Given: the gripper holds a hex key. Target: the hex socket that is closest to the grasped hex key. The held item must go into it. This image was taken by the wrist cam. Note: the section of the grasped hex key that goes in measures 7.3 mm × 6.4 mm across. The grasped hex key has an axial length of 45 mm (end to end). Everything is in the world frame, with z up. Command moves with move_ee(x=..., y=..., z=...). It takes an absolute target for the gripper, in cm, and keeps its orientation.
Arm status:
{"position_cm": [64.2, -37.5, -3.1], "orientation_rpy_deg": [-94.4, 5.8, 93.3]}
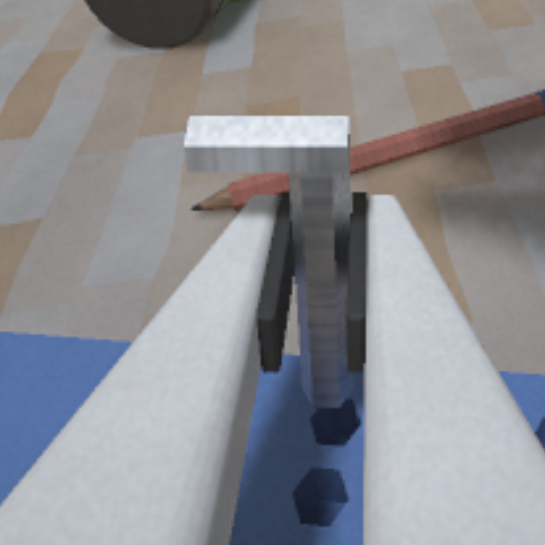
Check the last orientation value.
[-94.4, 5.8, 93.3]
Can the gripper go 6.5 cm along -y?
move_ee(x=64.2, y=-44.0, z=-3.1)
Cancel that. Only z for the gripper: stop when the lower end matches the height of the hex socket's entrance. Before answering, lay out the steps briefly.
Now at [64.2, -37.5, -3.1]
Move by [0.0, 0.0, -0.8]
x: 64.2 + 0.0 = 64.2
y: -37.5 + 0.0 = -37.5
z: -3.1 - 0.8 = -3.9
=> move_ee(x=64.2, y=-37.5, z=-3.9)
